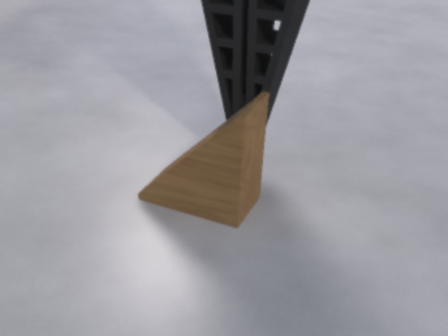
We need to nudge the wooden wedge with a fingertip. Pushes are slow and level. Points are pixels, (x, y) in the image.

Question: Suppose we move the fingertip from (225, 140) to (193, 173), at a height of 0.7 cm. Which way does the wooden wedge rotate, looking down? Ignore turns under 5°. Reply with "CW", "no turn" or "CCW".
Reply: CCW
